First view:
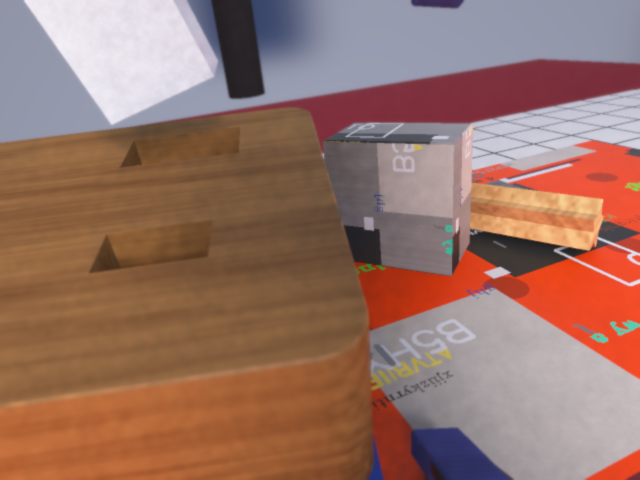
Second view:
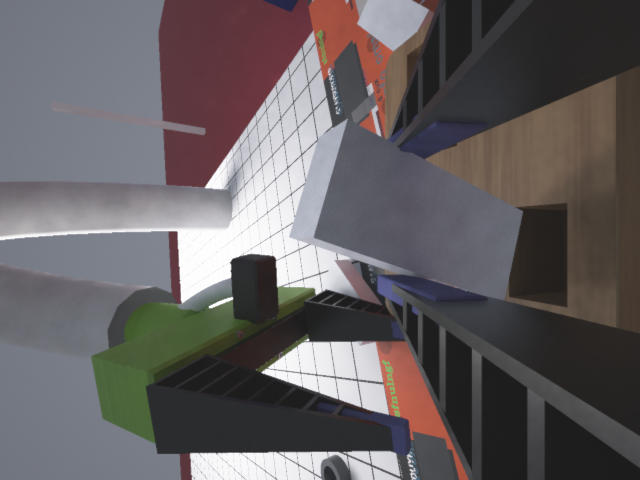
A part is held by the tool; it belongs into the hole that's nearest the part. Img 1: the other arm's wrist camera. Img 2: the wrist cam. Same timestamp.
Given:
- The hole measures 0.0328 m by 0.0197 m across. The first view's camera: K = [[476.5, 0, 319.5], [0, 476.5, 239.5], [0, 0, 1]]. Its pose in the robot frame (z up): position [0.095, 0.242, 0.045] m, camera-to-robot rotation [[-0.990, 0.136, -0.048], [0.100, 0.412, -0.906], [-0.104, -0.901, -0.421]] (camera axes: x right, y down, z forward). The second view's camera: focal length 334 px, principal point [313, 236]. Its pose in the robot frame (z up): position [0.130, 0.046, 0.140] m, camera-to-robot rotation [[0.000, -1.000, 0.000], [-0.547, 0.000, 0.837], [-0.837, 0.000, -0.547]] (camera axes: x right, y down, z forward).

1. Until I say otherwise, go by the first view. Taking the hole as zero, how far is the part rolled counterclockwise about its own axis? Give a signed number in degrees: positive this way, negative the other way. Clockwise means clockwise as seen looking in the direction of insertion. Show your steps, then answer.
Across its leading end, its midline runs from [119, 114] to [216, 68]
Matched to the hole, that would run from [119, 114] to [216, 68]
So it's rolled about 0°
Final answer: 0
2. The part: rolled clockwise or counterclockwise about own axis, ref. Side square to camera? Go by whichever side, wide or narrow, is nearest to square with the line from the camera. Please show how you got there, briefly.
Across its leading end, its midline runs from [119, 114] to [216, 68]
Square to the camera, that would run from [117, 118] to [215, 65]
So it's rolled about 16° clockwise
Final answer: Clockwise
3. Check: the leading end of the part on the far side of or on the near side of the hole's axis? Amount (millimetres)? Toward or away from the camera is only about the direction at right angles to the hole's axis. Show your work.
The first view: leading end at [166, 91], hole at [183, 146]
The second view: leading end at [490, 255], hole at [535, 253]
Let g be the gap along the axis, d the offset away from the first view's camera, and s the offset to the right in the first view
s ≈ -0.5 mm
In the first view it looks 14.6 mm out along the axis: 0.93 g + 0.37 d = 14.6
In the second view it looks 12.6 mm out along the axis: 0.55 g - 0.83 d - 0.11 s = 12.6
Solving: g = 17.2 mm, d = -3.7 mm
Final answer: 3.7 mm to the near side
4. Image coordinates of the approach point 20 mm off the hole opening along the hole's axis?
[165, 77]
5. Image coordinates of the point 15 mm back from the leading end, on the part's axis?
[133, 36]
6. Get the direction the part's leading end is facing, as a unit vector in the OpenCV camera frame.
[0.38, 0.75, 0.55]
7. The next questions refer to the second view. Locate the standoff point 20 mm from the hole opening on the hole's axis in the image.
[494, 254]
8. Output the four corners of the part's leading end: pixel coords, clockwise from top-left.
[478, 214], [523, 211], [503, 303], [460, 294]
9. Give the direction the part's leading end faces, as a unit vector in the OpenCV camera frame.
[0.87, 0.30, 0.39]
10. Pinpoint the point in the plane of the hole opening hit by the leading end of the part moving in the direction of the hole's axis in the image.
[524, 253]
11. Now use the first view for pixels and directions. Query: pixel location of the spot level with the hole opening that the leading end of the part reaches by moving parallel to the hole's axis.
[183, 151]
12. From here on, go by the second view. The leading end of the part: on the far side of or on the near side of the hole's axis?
Far side
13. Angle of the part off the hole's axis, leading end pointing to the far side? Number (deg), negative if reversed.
2
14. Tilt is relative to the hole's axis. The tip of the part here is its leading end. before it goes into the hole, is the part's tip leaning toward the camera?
no
